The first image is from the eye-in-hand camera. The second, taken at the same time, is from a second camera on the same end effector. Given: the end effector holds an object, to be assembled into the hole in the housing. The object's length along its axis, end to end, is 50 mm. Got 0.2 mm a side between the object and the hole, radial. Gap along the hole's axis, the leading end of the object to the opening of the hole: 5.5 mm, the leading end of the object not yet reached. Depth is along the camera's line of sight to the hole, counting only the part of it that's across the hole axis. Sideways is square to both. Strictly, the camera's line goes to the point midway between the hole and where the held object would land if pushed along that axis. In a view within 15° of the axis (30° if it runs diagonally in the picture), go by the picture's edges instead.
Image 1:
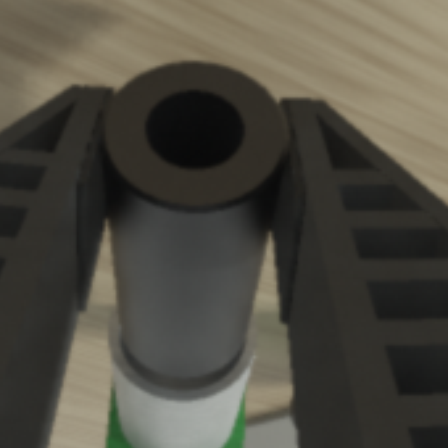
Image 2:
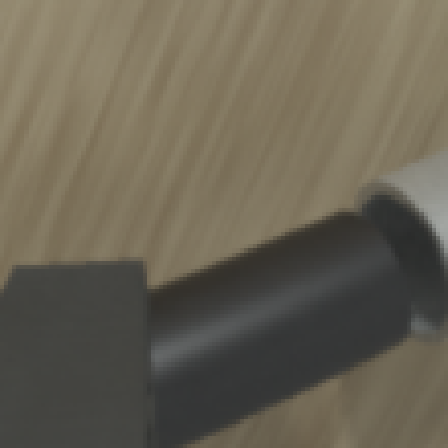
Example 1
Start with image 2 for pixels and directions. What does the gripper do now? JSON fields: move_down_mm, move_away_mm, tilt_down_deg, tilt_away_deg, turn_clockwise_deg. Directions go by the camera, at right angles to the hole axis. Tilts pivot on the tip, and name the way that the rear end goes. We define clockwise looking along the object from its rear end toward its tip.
{"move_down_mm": 0.2, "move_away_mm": -0.1, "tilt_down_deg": 0, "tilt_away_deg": 0, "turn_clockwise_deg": 0}
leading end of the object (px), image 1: (184, 318)
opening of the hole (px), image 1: (182, 332)
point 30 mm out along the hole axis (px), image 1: (188, 246)
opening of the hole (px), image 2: (402, 264)
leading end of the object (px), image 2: (367, 279)
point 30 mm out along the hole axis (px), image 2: (203, 352)
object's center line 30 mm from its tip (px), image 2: (163, 369)
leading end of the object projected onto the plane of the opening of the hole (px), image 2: (401, 263)
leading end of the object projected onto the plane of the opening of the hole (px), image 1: (183, 331)
